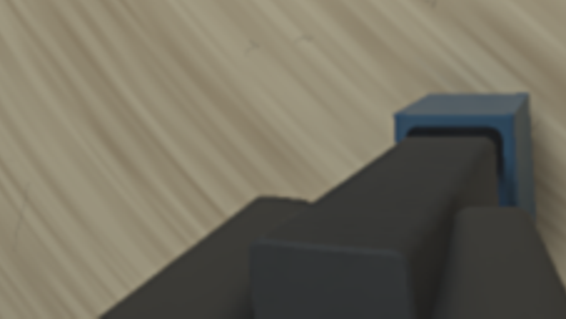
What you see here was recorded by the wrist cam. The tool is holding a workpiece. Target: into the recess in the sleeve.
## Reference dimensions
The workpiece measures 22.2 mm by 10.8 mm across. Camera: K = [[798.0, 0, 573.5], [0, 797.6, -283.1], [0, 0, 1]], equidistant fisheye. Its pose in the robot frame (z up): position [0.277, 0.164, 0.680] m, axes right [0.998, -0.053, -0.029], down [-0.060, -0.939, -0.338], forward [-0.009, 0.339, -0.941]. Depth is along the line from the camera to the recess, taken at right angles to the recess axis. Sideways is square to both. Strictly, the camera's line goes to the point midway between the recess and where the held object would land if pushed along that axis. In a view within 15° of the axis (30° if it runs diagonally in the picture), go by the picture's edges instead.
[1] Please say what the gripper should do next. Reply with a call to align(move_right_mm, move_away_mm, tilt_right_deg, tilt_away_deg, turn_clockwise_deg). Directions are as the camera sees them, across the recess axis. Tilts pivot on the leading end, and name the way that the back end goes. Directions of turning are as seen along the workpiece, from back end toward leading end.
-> align(-0.1, -0.1, 0, 0, 0)
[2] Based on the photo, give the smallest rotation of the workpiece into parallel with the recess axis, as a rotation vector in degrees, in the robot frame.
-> [0, 0, 0]
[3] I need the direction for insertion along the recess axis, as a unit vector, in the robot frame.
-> [0.00, 0.00, -1.00]
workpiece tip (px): [452, 229]
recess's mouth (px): [458, 218]
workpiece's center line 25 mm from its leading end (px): [399, 309]
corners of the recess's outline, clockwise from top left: [404, 125], [502, 125], [514, 305], [417, 303]
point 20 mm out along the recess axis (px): [422, 272]
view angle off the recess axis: 19 deg
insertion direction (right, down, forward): [0.03, 0.34, 0.94]
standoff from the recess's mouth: 4.4 mm
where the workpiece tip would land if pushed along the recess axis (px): [458, 219]
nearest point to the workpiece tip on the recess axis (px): [451, 228]
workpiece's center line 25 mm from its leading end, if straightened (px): [399, 309]
